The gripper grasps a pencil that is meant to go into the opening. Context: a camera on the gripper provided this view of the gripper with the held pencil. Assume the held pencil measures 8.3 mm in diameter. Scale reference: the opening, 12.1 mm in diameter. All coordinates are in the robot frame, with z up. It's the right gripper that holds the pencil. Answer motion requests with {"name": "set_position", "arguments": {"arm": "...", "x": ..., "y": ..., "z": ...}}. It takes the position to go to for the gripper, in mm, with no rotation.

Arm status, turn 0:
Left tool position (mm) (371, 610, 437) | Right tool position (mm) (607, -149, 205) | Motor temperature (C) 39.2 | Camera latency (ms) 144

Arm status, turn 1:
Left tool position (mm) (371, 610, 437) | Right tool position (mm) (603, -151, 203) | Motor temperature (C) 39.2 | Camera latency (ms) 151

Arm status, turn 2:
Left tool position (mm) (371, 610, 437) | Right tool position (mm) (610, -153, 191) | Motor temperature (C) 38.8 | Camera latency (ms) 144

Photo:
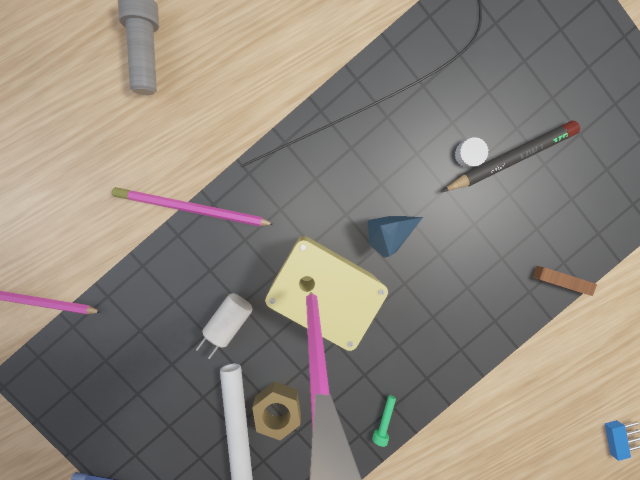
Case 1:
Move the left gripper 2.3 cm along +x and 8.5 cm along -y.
{"name": "set_position", "arguments": {"arm": "left", "x": 394, "y": 525, "z": 437}}
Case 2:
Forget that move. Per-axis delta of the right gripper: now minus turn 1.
(7, -2, -12)
